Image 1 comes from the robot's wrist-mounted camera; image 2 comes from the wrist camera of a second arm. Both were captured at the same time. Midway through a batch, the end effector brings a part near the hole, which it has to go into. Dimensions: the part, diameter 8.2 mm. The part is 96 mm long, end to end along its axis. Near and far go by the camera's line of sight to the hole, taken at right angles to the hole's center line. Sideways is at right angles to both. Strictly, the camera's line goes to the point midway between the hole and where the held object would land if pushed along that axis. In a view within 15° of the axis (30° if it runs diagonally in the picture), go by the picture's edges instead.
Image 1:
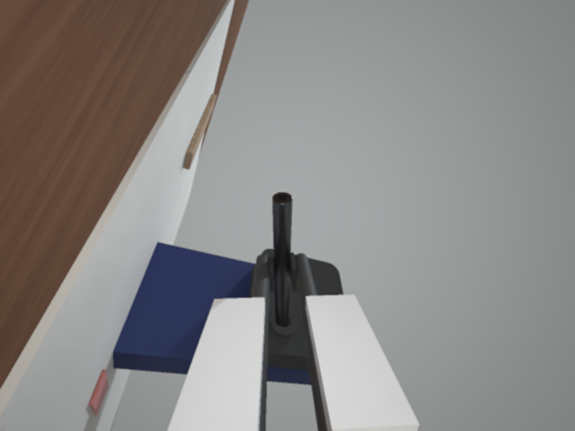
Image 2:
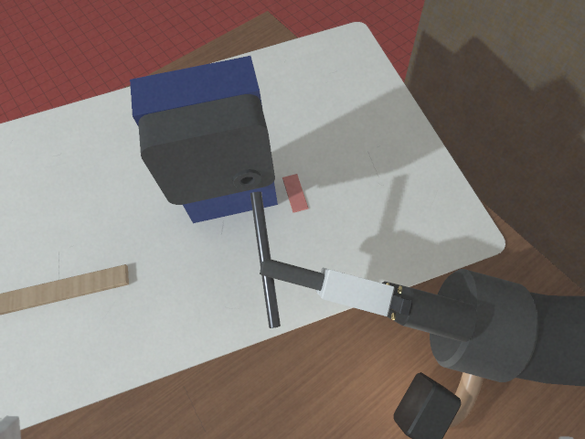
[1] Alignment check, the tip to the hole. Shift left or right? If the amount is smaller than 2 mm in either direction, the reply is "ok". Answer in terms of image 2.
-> Left
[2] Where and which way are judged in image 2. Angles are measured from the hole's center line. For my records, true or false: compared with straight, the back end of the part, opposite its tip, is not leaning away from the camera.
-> False
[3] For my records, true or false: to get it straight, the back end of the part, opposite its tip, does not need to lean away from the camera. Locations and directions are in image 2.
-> True
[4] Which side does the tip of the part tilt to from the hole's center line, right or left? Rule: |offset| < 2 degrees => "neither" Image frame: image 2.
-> Right
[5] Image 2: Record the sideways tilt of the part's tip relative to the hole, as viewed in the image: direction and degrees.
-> Right, 4°
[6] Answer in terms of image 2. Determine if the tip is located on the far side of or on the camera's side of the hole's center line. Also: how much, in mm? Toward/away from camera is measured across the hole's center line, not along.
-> Far side, 5 mm
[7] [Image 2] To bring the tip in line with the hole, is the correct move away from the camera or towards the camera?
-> Towards
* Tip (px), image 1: [281, 320]
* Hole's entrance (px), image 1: [284, 320]
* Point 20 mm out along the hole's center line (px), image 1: [297, 306]
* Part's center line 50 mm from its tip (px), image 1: [282, 269]
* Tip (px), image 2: [255, 192]
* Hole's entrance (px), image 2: [247, 181]
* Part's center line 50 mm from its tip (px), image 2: [265, 262]
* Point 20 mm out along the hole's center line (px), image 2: [252, 205]
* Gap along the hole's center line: 8 mm
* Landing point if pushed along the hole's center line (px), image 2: [253, 183]
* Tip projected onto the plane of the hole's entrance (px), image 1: [277, 324]
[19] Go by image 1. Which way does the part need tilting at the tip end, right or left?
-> Left
